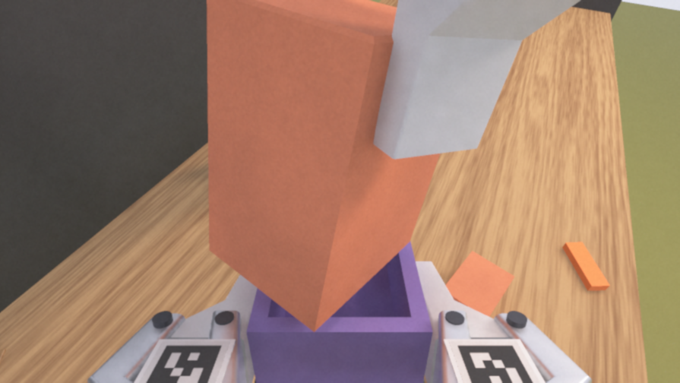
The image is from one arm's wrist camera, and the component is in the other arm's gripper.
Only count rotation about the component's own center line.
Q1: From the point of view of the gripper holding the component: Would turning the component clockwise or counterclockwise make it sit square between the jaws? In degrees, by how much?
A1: Clockwise, 26 degrees
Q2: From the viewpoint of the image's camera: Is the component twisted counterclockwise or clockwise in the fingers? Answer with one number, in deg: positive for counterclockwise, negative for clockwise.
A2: 26
